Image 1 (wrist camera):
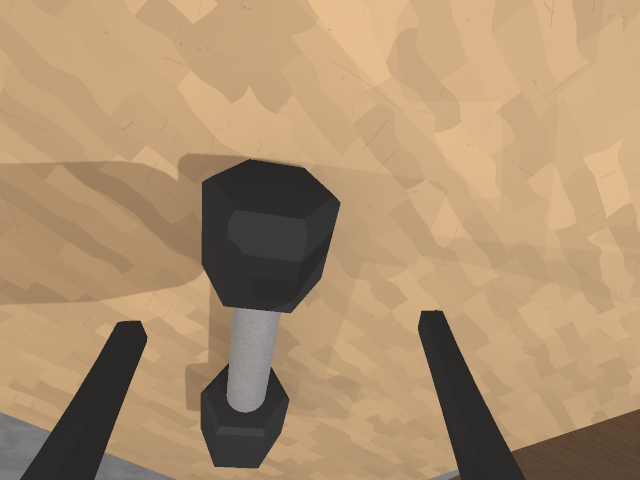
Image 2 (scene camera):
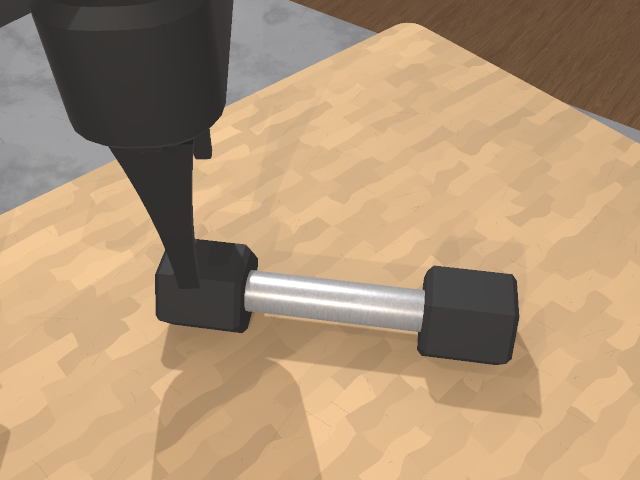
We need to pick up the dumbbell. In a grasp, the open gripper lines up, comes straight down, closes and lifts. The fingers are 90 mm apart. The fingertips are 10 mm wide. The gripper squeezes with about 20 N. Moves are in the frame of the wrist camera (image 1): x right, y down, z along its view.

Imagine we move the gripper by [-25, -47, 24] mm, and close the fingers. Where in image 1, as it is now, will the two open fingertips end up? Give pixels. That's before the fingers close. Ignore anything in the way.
[109, 194] and [340, 188]

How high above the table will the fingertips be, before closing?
27 mm

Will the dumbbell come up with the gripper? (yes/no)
no
